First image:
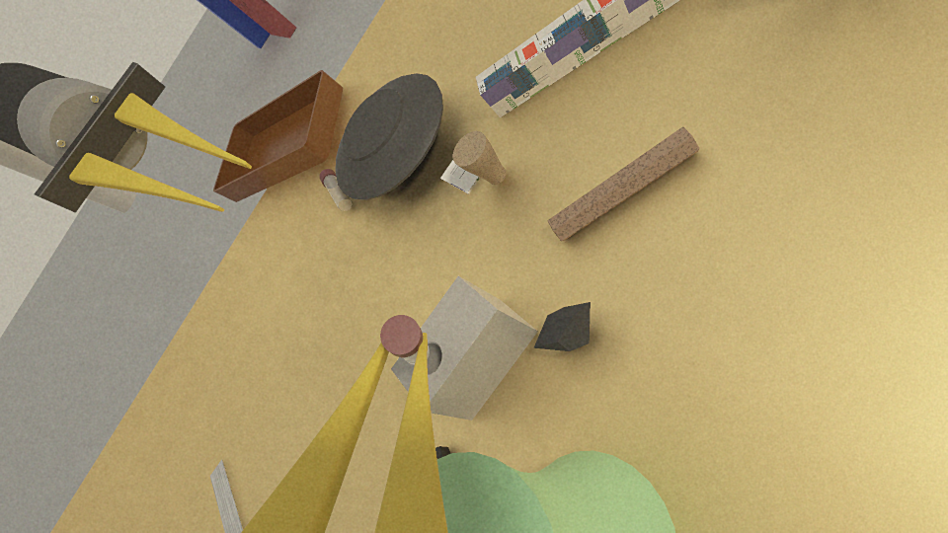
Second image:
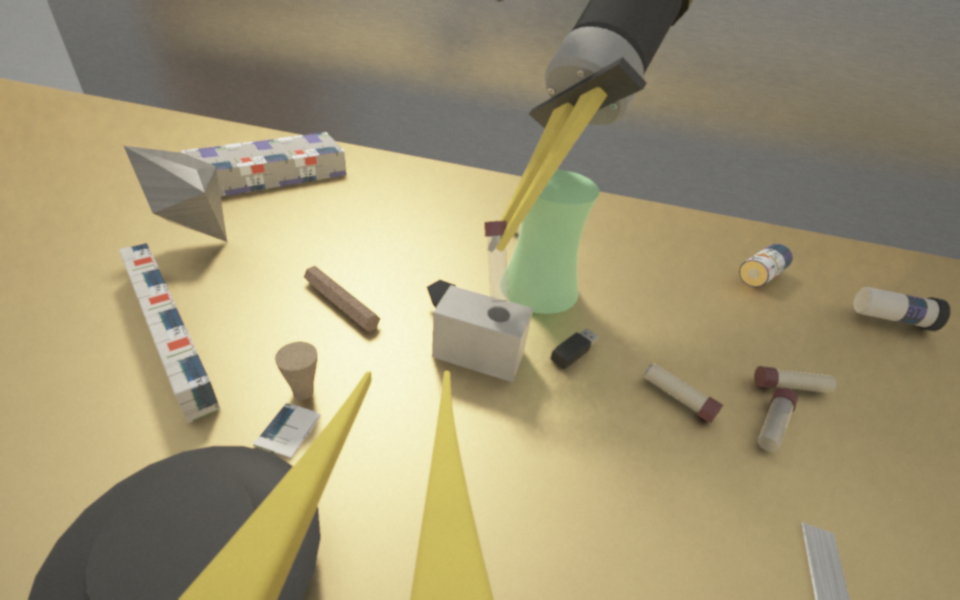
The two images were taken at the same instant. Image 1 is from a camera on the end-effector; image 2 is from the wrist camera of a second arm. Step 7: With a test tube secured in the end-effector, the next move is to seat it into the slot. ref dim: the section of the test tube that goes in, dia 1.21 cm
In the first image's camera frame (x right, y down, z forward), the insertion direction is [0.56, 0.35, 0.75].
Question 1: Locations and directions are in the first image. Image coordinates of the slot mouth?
x=428, y=358
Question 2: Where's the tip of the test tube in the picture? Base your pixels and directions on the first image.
x=416, y=352
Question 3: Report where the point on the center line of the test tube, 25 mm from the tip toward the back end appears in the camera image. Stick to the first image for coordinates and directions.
x=409, y=344
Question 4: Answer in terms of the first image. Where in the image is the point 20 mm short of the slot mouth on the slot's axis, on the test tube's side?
x=400, y=349
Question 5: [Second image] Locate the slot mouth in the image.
x=499, y=313
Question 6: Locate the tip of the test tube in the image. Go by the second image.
x=499, y=301
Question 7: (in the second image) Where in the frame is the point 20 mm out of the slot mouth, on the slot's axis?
x=502, y=289
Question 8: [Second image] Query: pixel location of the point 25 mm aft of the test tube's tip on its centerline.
x=497, y=262
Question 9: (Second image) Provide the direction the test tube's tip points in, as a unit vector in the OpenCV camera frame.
[0.06, 0.99, 0.09]
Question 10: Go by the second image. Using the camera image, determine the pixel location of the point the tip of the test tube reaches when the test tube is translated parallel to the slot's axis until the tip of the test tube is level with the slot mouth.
x=497, y=313
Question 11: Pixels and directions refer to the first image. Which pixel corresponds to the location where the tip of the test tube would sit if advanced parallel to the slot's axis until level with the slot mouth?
x=430, y=356
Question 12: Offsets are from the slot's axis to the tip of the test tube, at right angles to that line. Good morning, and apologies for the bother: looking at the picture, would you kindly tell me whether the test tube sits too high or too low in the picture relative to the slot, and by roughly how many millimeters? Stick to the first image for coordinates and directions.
Too high, by 1 mm
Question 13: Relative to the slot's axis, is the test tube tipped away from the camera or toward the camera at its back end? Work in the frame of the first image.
toward
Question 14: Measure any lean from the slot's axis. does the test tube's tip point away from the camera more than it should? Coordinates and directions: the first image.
yes
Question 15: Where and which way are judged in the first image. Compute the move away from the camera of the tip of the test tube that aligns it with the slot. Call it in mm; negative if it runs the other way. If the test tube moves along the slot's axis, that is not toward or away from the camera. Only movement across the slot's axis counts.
1
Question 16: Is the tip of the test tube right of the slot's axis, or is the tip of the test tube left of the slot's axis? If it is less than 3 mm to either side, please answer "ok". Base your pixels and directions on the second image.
ok
